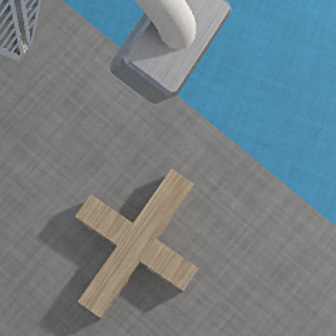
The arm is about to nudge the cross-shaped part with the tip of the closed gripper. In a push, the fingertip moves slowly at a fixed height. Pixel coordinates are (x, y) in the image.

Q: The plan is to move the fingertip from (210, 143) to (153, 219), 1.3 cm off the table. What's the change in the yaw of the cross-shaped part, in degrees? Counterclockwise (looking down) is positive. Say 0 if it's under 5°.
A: 0
